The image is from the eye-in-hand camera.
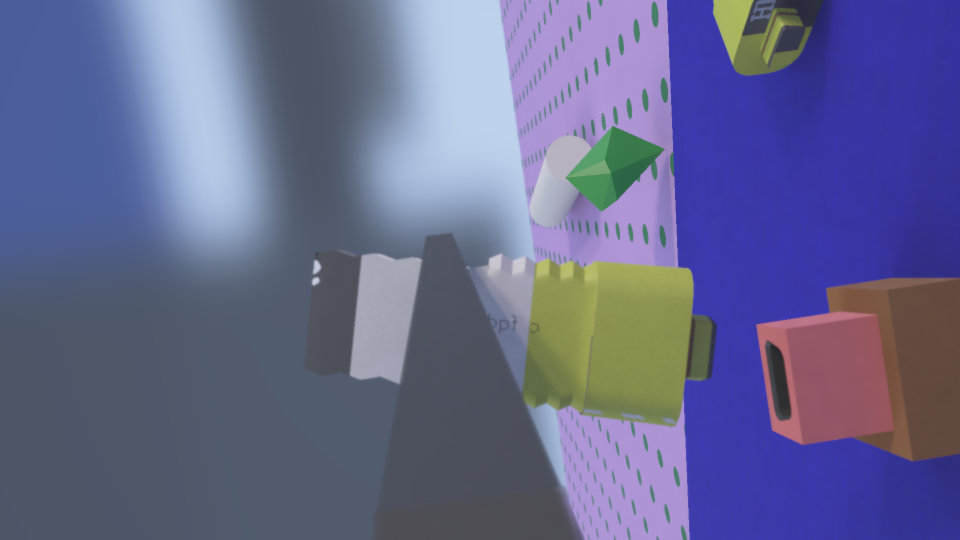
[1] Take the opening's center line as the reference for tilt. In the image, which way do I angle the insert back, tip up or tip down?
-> Tip up

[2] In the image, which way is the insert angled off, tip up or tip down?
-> Tip down

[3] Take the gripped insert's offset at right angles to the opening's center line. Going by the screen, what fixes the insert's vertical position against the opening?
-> Bring it lower

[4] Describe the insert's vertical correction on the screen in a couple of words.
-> Move it down

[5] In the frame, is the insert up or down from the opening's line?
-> It's up from the line in the frame.
